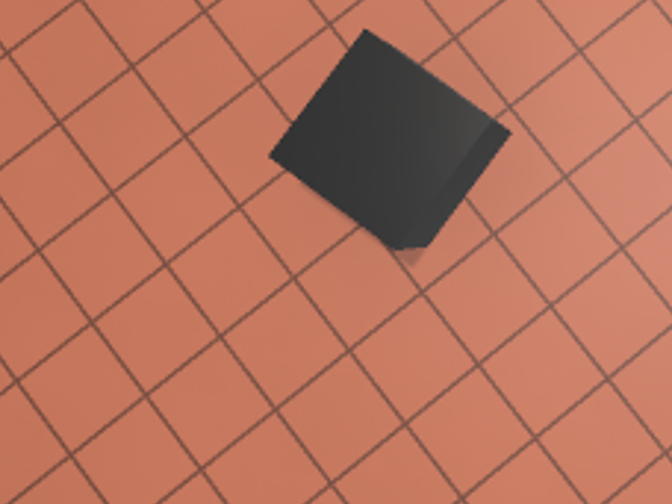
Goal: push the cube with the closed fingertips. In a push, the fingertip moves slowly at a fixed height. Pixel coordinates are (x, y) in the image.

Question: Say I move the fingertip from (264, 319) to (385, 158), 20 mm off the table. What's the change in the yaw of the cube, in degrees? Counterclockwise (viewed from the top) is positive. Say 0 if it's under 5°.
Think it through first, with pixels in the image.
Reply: In the image, it goes mostly up.
The center of mass is at (398, 143).
The push's line passes through the center of mass.
Pushing up, through the center of mass, slides it with almost no turn.
Answer: 0
